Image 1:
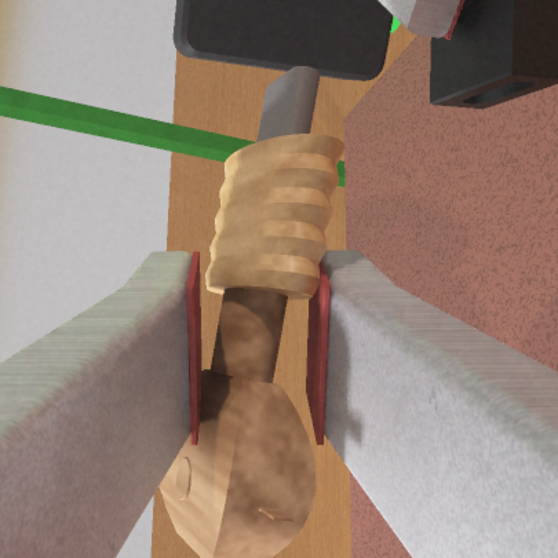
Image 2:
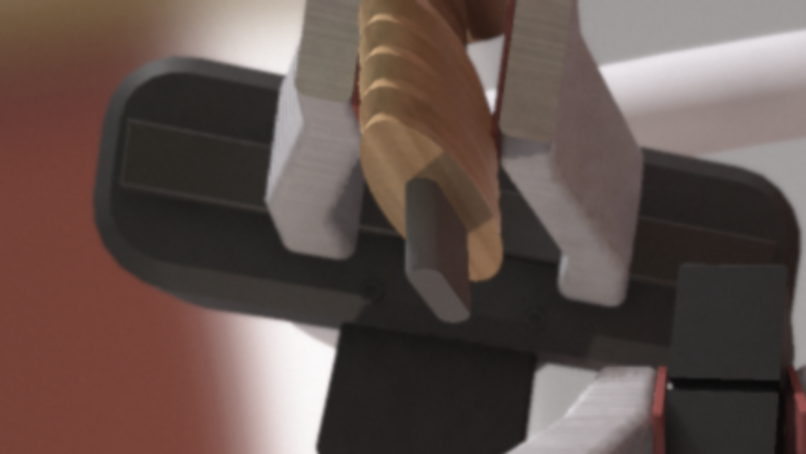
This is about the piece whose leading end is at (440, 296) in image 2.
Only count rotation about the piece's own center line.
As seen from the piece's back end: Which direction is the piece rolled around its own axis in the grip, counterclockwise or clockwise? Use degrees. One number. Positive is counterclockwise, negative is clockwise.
-20
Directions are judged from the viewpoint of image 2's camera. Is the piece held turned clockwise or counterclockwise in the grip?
counterclockwise
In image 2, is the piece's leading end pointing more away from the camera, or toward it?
toward
